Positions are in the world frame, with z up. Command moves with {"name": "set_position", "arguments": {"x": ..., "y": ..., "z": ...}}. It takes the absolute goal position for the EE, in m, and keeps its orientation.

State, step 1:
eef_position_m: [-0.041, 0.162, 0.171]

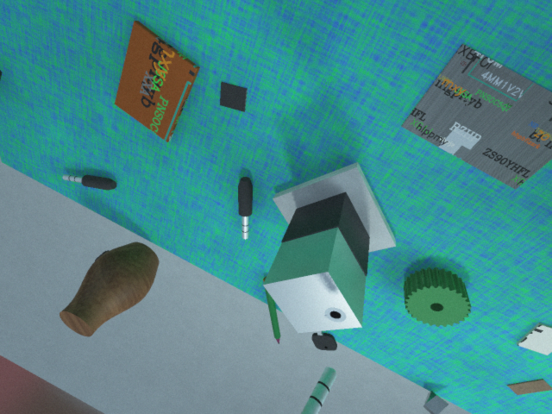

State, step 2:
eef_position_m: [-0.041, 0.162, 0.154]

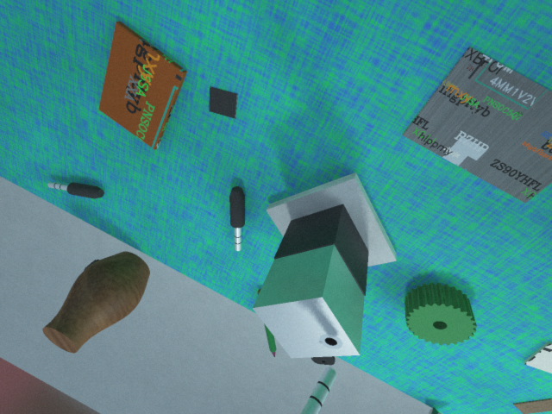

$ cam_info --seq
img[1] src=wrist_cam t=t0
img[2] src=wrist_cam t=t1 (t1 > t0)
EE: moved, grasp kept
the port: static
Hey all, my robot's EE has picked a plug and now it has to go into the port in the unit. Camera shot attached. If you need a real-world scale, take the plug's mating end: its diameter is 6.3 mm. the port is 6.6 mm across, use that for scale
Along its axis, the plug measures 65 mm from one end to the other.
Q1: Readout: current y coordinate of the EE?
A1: 0.162
